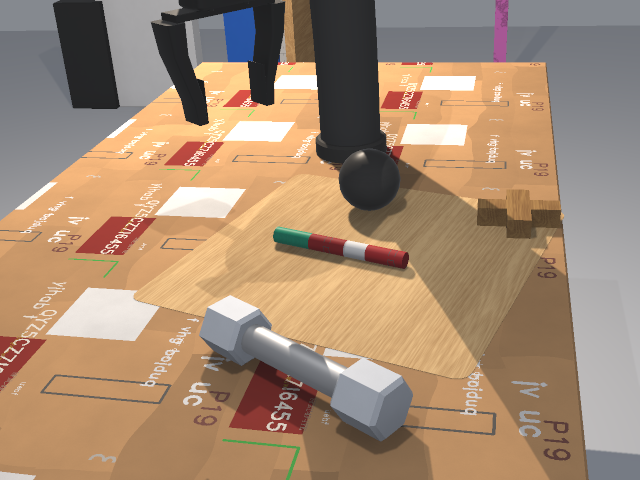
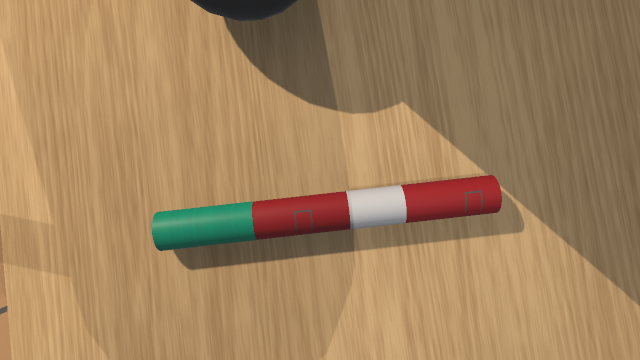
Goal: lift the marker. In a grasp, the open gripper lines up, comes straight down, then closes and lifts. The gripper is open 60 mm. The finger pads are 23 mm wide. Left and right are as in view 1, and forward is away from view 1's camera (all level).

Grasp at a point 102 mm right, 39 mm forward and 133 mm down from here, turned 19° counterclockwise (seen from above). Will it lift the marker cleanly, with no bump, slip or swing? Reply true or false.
false
